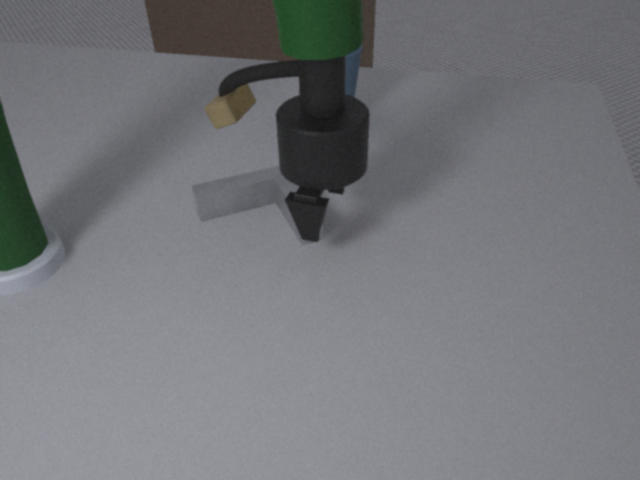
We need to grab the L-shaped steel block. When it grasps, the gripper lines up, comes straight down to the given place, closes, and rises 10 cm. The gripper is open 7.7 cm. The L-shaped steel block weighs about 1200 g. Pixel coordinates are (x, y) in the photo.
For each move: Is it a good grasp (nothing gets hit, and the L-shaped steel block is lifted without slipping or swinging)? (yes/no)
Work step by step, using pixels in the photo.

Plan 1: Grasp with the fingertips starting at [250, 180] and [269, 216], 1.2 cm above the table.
Way in: clear.
The fingers overlap it by 2.3 cm from their tips.
Width at the pads: 2.3 cm
Once gripped, the pads press on it head-on.
Weight: about 1200 g
Center of mass: [266, 199], 2.4 cm horizontally from the middle of where it's gripped
The pads can hold that.
Answer: yes
